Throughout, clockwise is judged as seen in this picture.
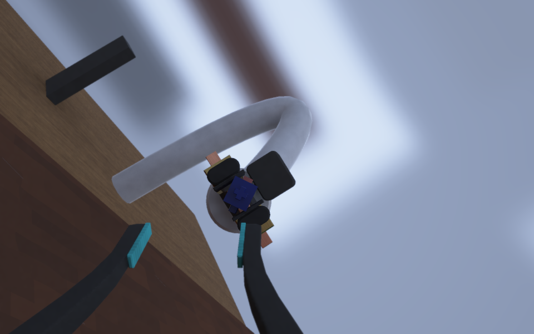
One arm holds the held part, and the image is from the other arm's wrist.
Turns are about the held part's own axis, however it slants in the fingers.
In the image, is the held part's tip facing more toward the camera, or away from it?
toward
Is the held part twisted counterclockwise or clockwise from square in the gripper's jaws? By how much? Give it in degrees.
counterclockwise, 31.9°
